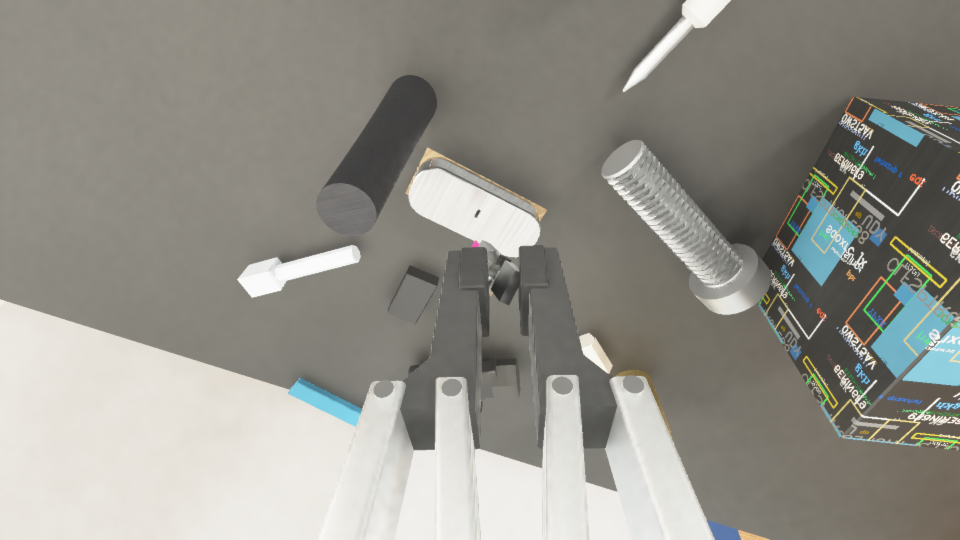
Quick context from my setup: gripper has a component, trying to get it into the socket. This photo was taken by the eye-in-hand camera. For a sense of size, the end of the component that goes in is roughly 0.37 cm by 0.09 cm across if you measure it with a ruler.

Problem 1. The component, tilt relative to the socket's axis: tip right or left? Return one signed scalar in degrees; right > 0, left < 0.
-13
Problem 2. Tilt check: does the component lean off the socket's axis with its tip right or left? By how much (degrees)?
13° left
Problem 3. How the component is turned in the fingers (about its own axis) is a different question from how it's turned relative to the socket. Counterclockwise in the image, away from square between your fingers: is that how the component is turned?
No
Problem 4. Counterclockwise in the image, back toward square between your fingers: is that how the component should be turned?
Yes
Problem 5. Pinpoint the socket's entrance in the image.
(477,213)
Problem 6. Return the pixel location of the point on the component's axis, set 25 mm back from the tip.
(489,261)
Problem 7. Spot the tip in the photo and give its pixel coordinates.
(474,244)
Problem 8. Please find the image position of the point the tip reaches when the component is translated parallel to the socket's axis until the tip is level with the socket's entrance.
(475,220)
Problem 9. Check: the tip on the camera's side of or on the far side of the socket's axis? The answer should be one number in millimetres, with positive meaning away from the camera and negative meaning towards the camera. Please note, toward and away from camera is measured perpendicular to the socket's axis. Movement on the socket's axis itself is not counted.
3
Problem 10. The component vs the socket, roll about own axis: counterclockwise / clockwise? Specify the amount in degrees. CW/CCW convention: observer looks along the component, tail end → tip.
Unclear from this view: probably between 11° clockwise and 20° counterclockwise. I'd look again from closer, or from another side.
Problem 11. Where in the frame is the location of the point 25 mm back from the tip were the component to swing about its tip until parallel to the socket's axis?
(471,278)
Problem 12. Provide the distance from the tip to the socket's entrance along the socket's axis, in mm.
21
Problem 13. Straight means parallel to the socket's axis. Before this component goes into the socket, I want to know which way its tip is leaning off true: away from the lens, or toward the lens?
Away from the lens
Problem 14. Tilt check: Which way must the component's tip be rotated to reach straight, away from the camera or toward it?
The tip must be rotated 16° toward the camera.
